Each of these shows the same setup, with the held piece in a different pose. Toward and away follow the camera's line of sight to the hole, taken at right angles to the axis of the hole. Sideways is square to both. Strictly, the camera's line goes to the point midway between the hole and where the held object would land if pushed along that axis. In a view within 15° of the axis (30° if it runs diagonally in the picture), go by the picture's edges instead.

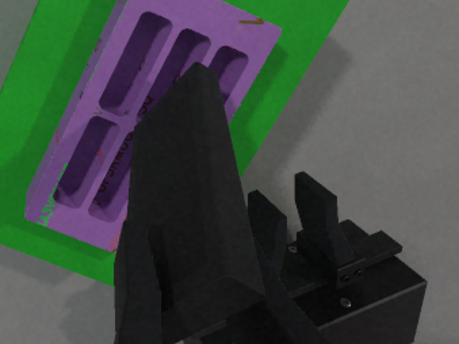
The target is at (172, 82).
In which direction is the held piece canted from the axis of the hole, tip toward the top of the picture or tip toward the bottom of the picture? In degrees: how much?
18.0° up
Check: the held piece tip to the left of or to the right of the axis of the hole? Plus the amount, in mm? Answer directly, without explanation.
2.6 mm left
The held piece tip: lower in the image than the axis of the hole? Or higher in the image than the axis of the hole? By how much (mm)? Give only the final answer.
6.3 mm lower

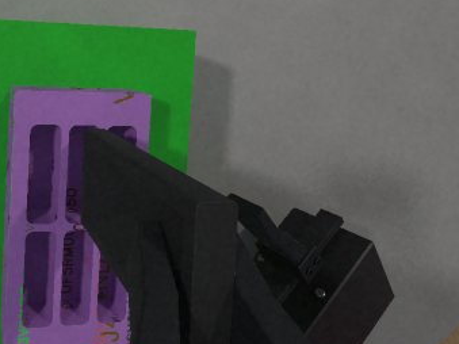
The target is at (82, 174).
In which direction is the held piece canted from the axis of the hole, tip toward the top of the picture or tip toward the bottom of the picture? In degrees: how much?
0.7° down
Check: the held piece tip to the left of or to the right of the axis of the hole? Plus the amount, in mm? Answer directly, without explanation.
1.8 mm right
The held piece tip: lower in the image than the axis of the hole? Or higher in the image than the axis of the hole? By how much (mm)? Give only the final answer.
2.7 mm higher

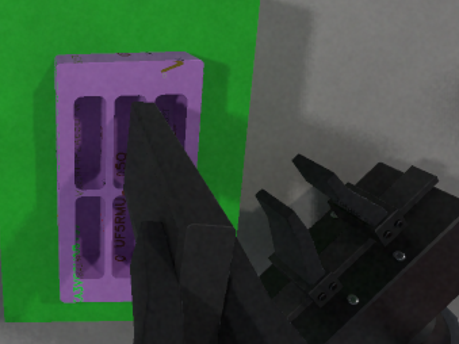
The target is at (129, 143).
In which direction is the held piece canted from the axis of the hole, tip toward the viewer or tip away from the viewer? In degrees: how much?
2.1° away
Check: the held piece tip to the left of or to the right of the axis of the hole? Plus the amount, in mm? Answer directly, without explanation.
2.8 mm right
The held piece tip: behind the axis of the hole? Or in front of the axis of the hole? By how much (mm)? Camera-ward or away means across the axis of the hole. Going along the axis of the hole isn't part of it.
1.3 mm in front

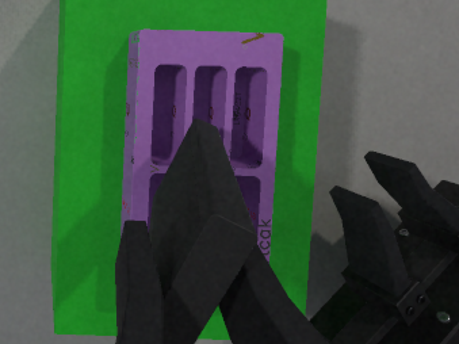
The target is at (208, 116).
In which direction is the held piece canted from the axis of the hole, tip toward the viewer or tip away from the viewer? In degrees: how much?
13.5° away
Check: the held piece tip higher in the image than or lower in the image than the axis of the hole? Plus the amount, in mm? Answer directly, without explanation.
24.1 mm lower
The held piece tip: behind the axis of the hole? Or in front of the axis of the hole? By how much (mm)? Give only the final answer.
3.7 mm in front

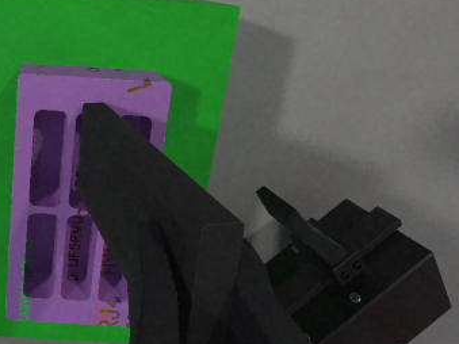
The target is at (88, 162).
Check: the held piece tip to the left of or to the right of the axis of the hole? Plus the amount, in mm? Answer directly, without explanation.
2.6 mm right
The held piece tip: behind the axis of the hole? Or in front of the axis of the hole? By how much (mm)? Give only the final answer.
7.0 mm in front

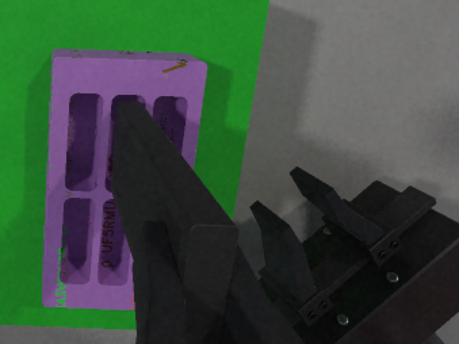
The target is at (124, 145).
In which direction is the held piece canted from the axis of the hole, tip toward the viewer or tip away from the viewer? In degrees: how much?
0.0°
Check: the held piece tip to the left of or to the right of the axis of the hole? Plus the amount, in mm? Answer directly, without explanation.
0.0 mm
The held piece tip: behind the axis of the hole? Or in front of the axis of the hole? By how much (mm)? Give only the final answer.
0.0 mm

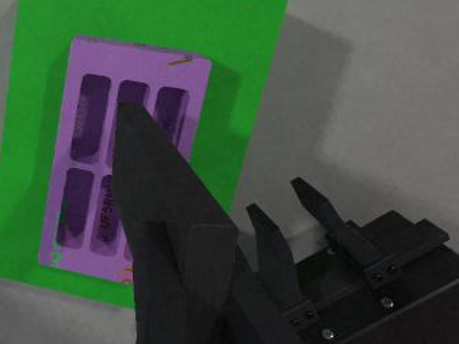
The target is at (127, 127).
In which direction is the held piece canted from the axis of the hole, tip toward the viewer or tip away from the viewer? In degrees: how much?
2.3° toward
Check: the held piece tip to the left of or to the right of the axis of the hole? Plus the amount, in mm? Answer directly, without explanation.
1.6 mm left
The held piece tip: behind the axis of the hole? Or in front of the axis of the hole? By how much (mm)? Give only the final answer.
1.2 mm behind

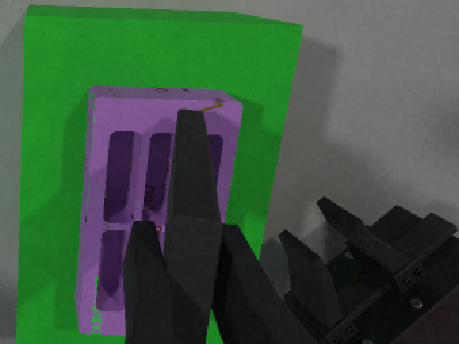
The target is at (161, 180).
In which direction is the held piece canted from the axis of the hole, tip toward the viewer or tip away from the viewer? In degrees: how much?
12.6° away
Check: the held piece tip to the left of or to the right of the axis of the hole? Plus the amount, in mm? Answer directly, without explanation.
14.4 mm right
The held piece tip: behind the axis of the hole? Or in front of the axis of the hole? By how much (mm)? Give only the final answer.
9.4 mm in front
